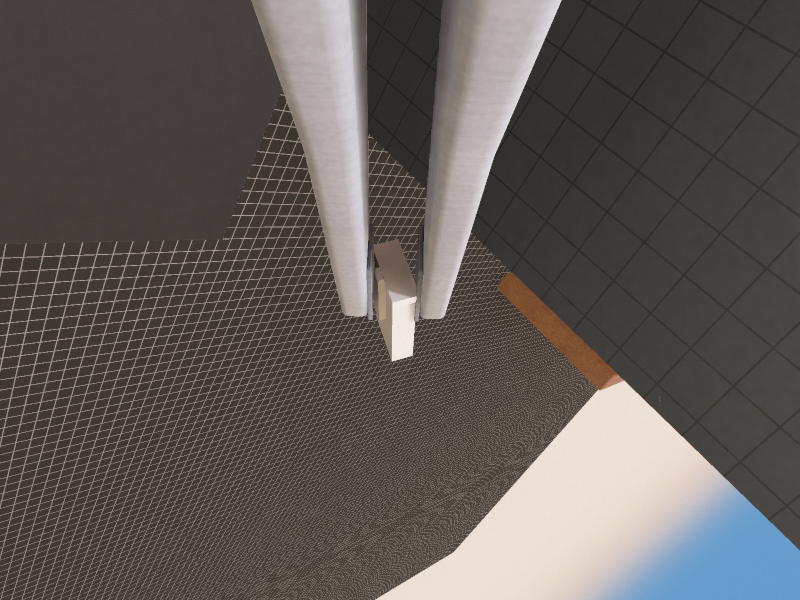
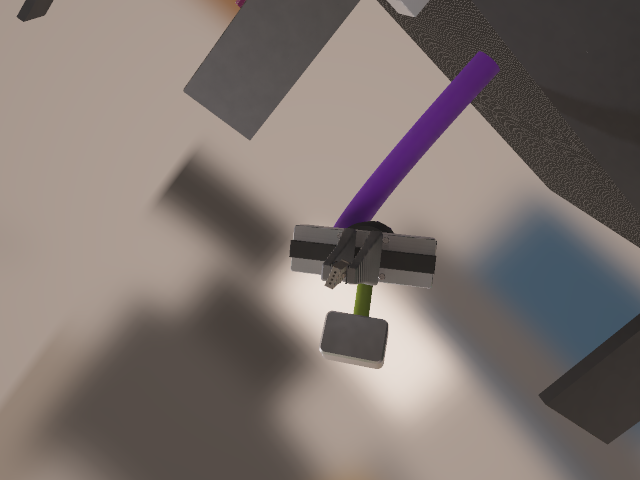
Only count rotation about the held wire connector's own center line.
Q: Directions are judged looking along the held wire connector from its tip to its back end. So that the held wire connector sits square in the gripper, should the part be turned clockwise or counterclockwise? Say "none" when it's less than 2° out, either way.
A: Counterclockwise
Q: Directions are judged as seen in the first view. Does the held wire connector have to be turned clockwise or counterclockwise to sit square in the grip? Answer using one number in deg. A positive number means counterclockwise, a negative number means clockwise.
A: -19.2
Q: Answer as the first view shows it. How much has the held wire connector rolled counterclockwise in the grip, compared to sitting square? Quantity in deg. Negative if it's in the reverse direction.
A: 19.2
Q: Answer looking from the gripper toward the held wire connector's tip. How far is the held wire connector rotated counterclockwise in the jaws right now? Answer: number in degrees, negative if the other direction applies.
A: 19.2
